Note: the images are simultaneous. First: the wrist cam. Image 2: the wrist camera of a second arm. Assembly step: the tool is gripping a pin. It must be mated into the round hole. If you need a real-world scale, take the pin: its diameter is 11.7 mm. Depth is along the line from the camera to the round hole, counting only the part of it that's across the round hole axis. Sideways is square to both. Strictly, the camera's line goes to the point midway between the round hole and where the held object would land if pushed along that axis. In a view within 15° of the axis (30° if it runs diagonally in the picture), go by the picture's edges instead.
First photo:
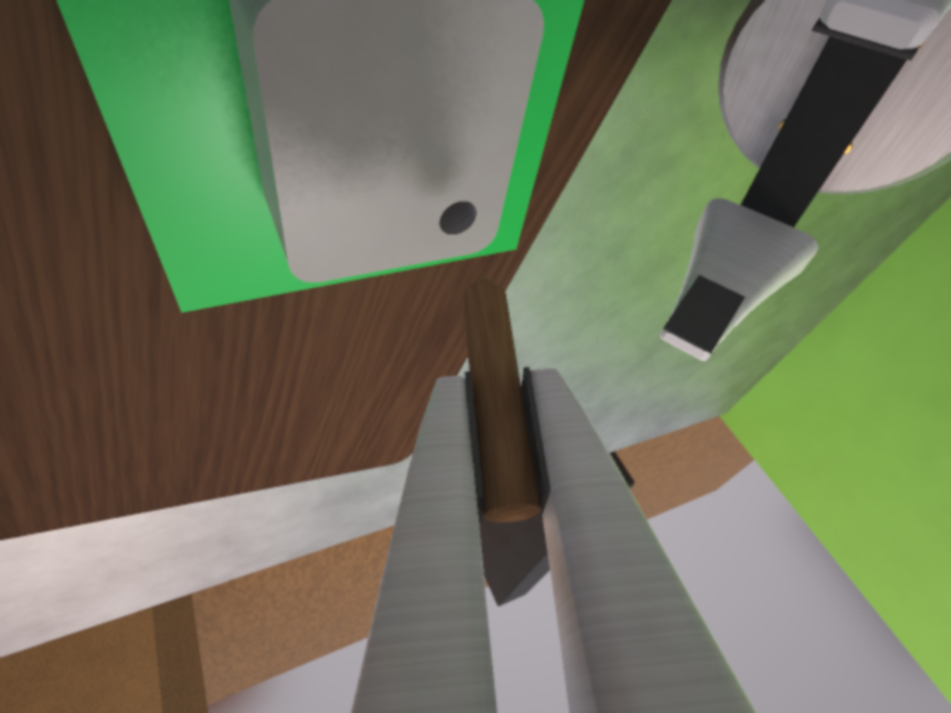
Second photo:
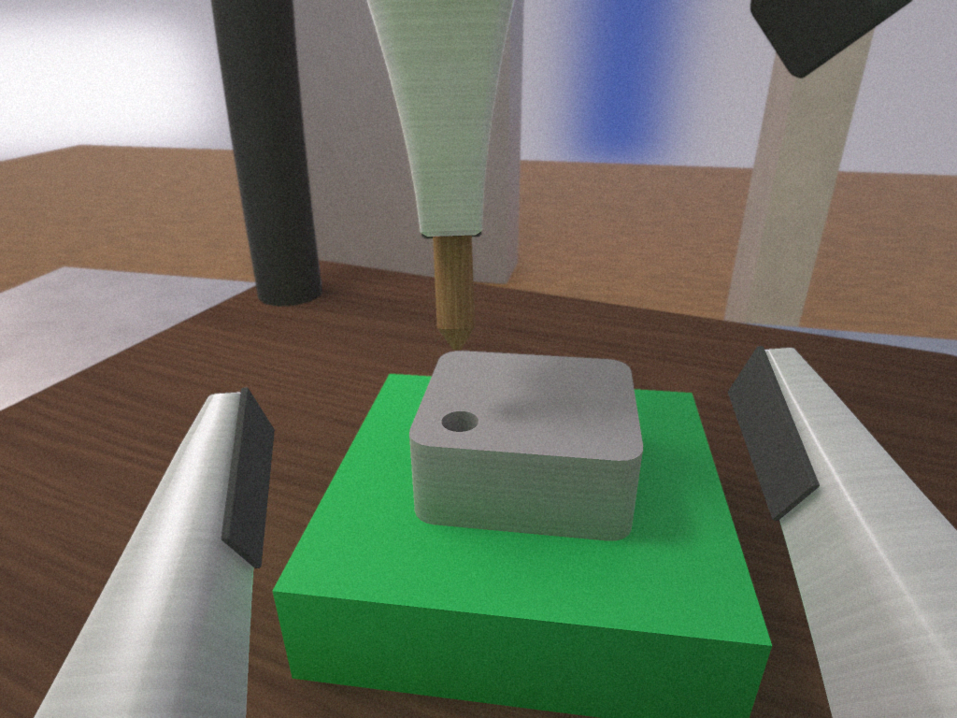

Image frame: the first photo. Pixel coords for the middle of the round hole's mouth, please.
[458, 218]
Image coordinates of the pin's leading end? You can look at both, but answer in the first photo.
[481, 278]
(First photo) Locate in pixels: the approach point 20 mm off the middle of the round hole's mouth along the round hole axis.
[487, 263]
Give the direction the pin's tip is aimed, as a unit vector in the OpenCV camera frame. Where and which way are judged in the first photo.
[-0.09, -0.84, 0.54]
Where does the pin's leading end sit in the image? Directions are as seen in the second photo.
[457, 349]
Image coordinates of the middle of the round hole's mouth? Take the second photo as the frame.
[460, 421]
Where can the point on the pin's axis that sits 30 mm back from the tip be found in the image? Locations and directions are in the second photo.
[452, 250]
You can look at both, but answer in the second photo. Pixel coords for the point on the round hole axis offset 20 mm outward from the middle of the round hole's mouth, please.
[458, 366]
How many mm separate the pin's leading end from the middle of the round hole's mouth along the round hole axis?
24.0 mm
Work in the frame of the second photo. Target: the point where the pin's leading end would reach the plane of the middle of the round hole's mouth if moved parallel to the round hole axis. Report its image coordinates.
[458, 415]
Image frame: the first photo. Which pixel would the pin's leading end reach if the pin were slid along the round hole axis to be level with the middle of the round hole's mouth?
[447, 222]
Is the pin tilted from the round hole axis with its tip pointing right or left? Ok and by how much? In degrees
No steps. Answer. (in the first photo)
Right, 18°
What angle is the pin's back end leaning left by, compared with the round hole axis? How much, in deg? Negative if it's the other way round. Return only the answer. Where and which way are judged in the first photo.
18
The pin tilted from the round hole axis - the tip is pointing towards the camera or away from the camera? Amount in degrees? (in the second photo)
Towards, 19°
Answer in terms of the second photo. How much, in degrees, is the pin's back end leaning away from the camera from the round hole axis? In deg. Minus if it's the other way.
19
